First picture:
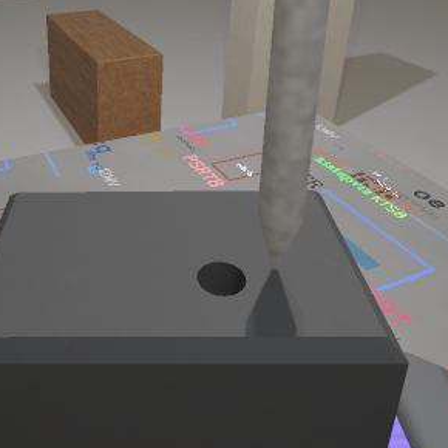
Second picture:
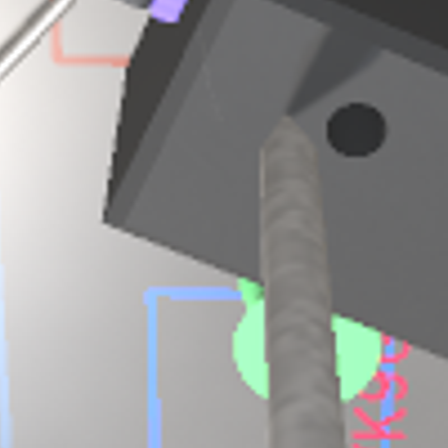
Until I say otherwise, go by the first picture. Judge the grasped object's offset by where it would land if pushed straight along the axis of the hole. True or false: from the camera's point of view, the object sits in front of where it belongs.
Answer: False
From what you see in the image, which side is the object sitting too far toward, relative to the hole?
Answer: The right
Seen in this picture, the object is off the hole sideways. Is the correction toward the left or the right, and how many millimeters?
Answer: Toward the left, 4.5 mm
